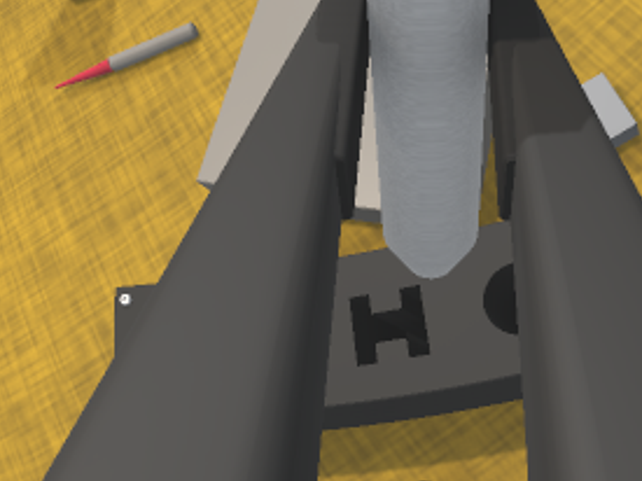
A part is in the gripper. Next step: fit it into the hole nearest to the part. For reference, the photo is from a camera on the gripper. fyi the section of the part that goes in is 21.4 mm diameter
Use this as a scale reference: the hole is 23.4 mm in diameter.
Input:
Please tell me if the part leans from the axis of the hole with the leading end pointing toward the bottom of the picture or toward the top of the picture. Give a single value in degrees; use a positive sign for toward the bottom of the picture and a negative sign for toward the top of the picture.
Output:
+19
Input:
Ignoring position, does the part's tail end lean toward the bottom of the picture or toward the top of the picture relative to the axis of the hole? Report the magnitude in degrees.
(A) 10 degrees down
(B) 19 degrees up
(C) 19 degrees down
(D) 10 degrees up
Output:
B
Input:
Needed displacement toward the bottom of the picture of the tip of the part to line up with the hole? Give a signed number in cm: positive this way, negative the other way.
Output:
-0.1
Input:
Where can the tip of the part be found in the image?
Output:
(430, 259)
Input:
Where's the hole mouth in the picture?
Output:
(522, 297)
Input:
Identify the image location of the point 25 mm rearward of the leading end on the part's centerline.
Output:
(430, 196)
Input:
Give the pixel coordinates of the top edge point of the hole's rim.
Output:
(520, 261)
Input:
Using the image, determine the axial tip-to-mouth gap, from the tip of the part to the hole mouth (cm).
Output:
5.6
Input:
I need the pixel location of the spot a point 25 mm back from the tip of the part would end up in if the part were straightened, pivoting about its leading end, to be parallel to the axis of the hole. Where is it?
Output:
(396, 231)
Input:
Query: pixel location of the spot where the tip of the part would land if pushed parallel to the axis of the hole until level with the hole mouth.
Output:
(486, 303)
